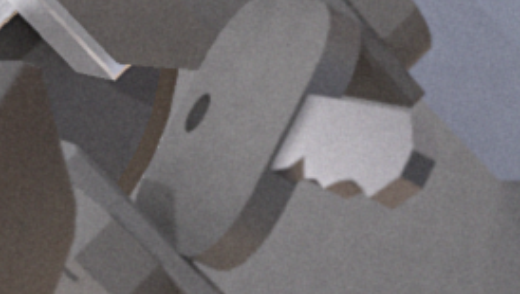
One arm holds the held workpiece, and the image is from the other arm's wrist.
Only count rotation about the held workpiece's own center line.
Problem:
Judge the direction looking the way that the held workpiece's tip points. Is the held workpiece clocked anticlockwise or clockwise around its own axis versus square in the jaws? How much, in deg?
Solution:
clockwise, 18.8 degrees
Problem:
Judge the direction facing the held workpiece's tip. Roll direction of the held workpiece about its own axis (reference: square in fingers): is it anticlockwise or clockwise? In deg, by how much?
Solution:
anticlockwise, 18.8 degrees
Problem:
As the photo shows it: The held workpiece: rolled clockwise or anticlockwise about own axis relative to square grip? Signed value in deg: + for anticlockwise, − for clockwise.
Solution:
18.8
